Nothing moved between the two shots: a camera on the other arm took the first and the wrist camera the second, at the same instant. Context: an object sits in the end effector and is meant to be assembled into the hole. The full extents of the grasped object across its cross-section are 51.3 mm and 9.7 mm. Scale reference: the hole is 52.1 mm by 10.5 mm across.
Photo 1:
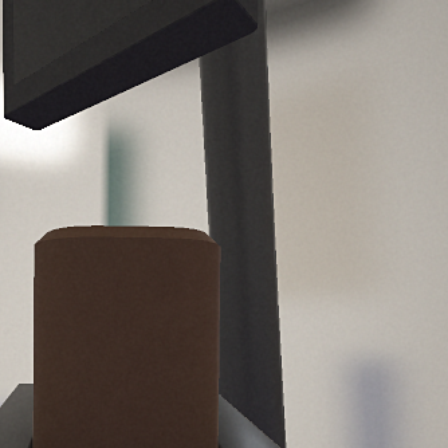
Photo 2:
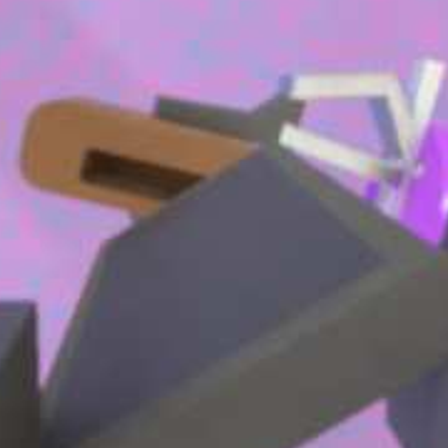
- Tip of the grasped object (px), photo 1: (106, 81)
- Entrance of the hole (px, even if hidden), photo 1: (103, 256)
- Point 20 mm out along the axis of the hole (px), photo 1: (104, 152)
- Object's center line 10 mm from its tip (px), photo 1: (106, 24)
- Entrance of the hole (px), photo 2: (170, 185)
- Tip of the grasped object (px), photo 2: (195, 207)
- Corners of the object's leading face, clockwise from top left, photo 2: (98, 244), (274, 137), (294, 170), (118, 276)
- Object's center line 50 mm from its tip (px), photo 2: (204, 253)
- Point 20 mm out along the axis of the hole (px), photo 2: (170, 196)
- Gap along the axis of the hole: 30 mm
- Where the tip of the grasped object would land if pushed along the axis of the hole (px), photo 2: (193, 190)
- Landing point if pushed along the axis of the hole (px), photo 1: (105, 251)

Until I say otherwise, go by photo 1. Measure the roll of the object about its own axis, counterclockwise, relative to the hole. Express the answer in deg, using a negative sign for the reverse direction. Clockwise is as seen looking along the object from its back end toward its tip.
+46

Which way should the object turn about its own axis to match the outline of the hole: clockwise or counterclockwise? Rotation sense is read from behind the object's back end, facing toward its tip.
Clockwise

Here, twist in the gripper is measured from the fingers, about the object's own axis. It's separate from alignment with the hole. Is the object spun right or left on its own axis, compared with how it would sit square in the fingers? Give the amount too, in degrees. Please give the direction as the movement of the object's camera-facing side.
Right, 31°

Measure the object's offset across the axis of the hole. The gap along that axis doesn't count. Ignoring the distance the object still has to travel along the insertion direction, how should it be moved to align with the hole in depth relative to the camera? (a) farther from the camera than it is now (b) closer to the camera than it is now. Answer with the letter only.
a

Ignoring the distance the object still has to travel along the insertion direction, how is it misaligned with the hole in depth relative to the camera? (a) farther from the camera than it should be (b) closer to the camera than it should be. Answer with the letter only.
b

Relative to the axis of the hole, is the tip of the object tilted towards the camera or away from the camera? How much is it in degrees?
Away, 1°

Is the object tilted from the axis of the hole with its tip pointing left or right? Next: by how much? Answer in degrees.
0°

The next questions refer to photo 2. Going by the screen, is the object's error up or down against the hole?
The error is down on the screen.

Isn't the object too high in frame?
No
